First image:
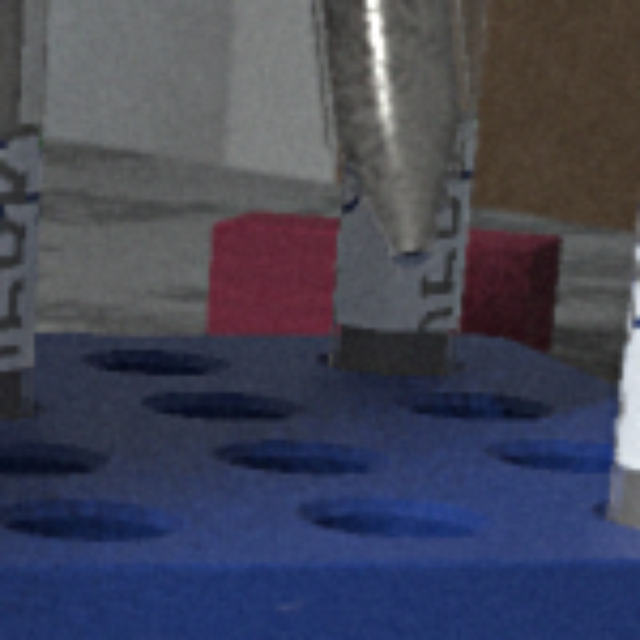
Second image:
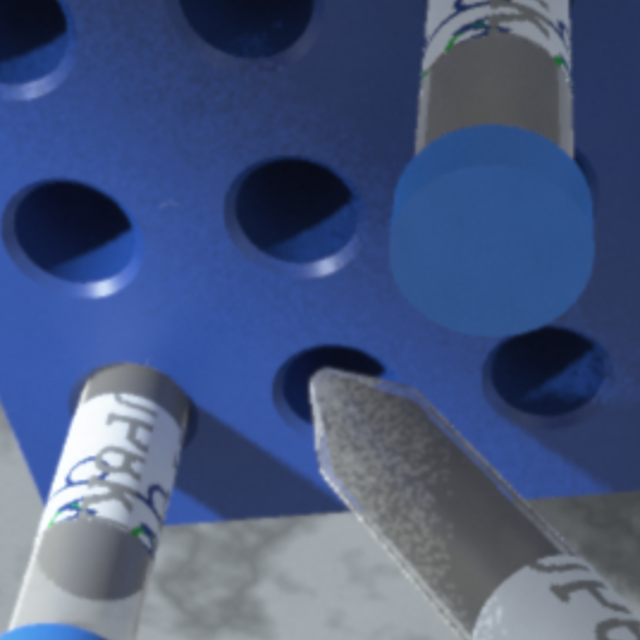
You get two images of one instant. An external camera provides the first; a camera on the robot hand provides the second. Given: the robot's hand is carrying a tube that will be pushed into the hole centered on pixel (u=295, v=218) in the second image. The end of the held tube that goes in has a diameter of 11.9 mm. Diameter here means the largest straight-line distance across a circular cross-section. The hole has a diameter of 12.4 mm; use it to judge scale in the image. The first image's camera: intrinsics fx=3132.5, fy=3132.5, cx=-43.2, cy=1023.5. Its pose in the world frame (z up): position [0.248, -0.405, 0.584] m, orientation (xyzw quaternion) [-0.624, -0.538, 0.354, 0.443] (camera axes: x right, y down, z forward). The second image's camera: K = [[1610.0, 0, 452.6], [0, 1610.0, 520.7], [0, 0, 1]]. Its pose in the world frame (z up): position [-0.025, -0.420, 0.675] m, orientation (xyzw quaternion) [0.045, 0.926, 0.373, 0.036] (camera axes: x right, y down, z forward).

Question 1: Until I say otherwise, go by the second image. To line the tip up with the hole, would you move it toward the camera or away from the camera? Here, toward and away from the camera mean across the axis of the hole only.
toward
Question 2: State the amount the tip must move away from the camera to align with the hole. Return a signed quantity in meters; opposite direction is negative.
-0.0076
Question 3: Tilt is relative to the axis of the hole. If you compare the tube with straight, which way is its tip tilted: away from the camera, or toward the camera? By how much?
Away from the camera, 11 degrees
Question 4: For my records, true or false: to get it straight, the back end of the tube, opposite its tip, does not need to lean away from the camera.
False
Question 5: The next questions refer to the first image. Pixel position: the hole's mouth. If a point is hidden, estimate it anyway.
(301, 457)
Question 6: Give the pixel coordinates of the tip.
(412, 258)
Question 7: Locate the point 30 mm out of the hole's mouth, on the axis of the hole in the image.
(329, 68)
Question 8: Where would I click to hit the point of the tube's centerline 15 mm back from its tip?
(394, 84)
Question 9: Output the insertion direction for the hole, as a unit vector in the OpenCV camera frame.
[-0.03, 0.93, 0.36]
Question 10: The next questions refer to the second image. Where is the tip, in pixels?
(324, 382)
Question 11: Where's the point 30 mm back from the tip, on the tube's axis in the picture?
(481, 556)
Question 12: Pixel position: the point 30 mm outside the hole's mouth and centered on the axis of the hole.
(259, 411)
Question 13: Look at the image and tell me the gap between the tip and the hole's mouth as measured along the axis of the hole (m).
0.0154 m
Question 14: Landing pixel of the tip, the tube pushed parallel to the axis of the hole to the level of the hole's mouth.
(337, 288)
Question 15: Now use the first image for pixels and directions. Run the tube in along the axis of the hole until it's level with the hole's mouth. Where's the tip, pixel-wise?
(396, 450)
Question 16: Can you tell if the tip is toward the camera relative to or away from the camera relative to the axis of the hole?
away
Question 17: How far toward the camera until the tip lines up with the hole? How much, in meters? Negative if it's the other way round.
0.0054
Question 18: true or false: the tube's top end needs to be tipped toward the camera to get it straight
true
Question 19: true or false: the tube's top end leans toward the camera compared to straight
false
